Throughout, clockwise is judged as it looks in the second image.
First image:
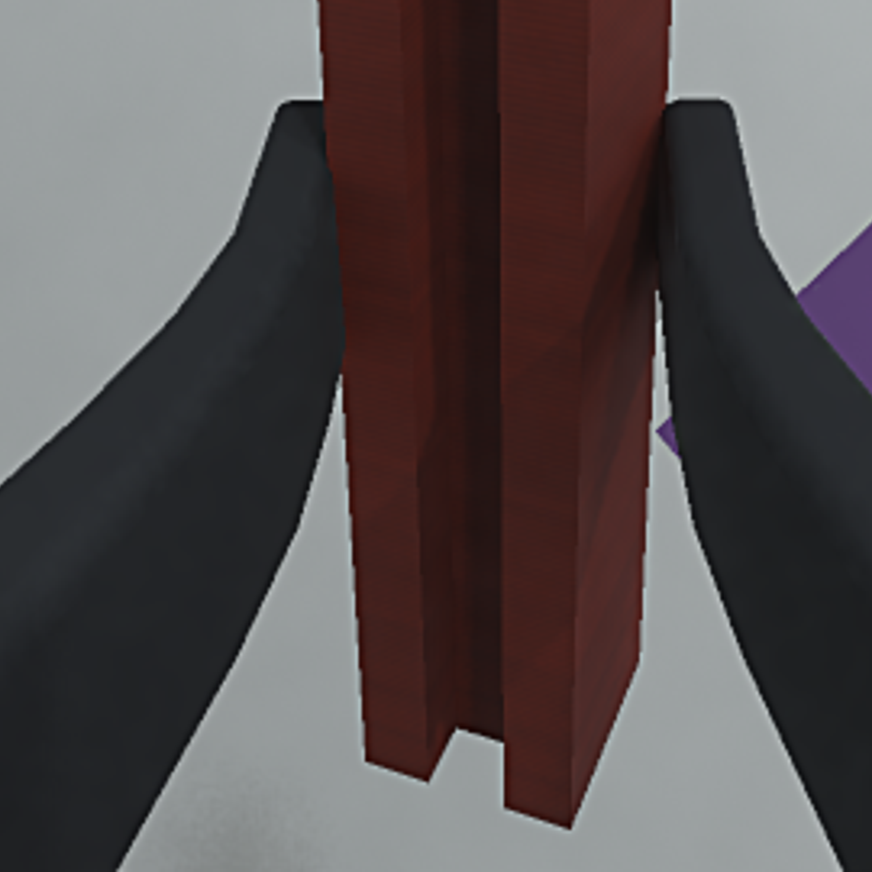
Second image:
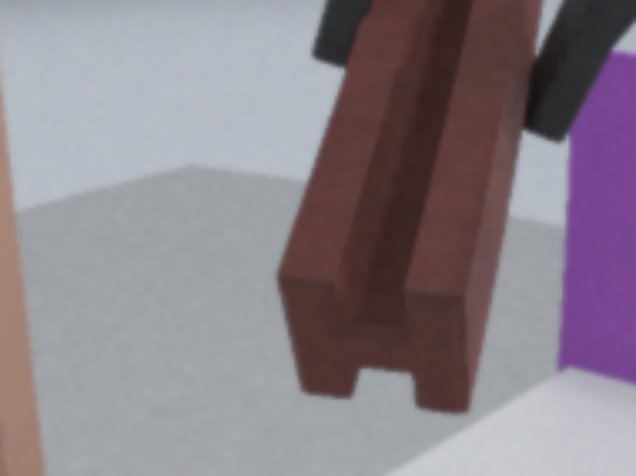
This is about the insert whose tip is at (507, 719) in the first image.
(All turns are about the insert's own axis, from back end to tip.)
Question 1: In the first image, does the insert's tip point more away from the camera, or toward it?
Away

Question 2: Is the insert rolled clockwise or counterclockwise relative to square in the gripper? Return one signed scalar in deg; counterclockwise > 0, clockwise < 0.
20

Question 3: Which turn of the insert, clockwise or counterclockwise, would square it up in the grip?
Clockwise
